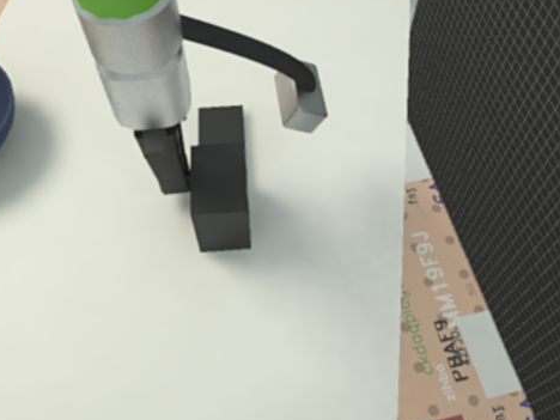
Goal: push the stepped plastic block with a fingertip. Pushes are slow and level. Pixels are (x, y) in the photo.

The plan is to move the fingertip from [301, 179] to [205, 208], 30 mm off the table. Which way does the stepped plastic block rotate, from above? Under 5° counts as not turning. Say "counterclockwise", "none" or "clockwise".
clockwise
